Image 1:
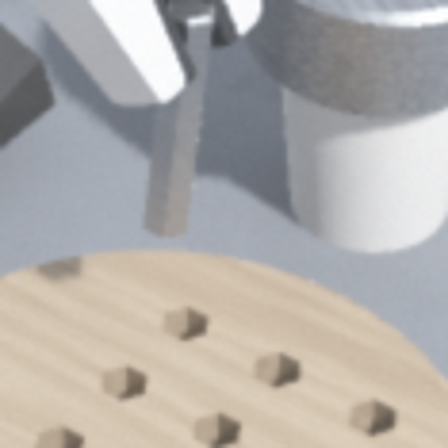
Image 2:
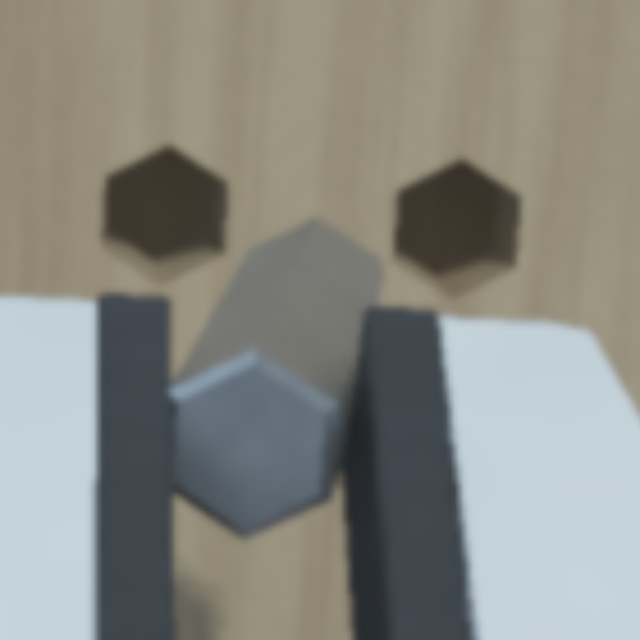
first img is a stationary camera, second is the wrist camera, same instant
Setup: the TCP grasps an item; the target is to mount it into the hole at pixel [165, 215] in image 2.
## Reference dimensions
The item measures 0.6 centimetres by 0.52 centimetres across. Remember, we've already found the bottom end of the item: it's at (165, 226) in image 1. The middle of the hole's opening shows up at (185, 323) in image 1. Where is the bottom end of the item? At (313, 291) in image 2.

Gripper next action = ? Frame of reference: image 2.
Tilt the item's back end 8° right, pivoting on its tip. Move the item 4.9 mm left. Then guide it straight in.
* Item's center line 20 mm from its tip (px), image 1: (182, 84)
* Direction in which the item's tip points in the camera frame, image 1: [-0.08, 0.77, 0.63]
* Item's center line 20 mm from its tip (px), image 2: (274, 386)
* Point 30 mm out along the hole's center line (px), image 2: (198, 334)
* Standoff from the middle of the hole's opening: 20.0 mm
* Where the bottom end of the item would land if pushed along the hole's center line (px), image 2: (275, 217)
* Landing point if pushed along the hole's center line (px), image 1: (163, 346)

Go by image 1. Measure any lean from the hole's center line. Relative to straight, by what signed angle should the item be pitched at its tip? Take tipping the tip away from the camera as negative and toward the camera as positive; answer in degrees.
-7°
